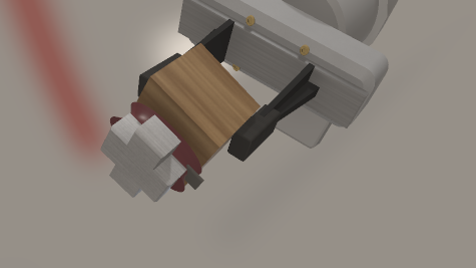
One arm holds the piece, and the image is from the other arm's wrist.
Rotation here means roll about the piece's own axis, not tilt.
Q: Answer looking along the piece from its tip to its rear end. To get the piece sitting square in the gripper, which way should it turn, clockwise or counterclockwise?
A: Counterclockwise
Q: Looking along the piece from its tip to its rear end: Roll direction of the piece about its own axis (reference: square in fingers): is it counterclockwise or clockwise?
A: Clockwise
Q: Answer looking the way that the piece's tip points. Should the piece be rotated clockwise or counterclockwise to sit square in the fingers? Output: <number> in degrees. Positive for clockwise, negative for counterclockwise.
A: 20
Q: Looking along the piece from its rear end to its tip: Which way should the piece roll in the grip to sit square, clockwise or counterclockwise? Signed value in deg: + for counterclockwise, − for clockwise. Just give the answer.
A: -20
